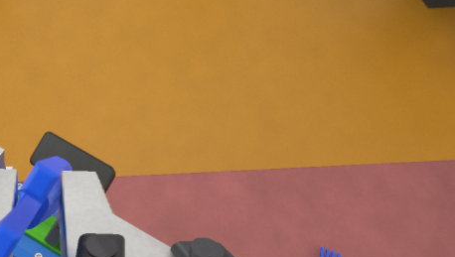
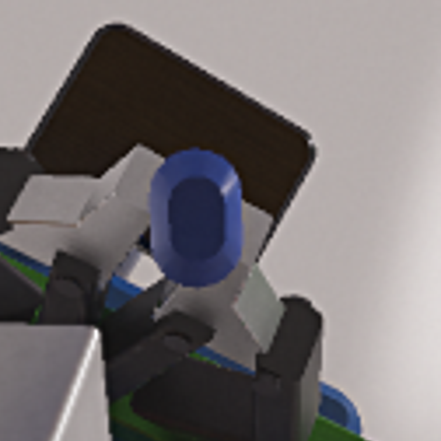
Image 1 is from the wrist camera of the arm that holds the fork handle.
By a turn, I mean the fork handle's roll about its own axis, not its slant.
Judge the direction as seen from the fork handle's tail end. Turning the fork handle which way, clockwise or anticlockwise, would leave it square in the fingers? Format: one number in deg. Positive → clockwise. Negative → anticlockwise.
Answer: -30.6
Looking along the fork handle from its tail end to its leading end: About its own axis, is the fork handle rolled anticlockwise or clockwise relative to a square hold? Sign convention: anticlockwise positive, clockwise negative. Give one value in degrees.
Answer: -30.6
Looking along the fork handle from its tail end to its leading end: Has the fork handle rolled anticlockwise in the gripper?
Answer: no
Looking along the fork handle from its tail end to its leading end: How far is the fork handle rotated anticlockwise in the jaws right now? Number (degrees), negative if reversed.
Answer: -30.6
